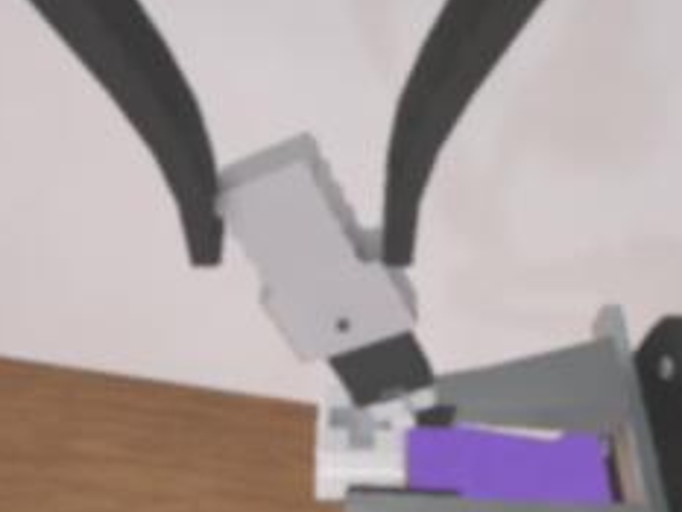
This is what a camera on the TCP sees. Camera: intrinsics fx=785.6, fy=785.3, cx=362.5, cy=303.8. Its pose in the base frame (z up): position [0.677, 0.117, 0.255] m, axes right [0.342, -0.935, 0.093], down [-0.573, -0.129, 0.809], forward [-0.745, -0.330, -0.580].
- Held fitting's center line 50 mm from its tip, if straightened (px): [425, 265]
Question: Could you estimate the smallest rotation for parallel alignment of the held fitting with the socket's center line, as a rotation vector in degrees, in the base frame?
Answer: [5, -16, -25]
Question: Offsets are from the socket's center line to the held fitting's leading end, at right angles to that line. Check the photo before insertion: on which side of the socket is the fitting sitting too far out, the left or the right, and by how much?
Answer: The right, 10.0 mm
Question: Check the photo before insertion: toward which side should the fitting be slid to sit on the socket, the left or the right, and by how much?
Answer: The left, 10.0 mm
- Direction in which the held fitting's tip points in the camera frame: [0.42, 0.72, 0.55]
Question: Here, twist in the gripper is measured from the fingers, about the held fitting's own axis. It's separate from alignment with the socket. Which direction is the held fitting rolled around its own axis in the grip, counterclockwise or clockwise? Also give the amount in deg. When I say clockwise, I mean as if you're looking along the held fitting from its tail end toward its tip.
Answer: Clockwise, 4 degrees
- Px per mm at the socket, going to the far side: 3.7
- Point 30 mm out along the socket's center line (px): [365, 347]
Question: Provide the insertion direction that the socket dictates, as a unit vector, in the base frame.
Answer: [-0.95, -0.32, 0.02]
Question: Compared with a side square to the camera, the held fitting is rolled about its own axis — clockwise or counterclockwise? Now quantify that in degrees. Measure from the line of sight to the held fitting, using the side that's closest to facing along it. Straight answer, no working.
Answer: Clockwise, 21 degrees
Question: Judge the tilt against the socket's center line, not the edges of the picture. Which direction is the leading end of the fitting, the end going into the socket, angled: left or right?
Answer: right
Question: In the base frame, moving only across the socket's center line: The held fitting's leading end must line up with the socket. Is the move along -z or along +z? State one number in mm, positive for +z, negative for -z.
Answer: -2.2
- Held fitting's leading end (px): [406, 405]
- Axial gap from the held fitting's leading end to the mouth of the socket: 8.3 mm
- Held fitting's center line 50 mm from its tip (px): [304, 237]
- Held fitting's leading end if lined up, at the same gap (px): [362, 400]
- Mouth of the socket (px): [362, 418]
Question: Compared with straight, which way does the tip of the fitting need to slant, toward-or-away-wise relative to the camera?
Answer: Away from the camera
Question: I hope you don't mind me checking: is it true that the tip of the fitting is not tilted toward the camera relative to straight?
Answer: No
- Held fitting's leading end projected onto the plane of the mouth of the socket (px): [403, 423]
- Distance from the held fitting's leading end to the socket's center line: 10.0 mm
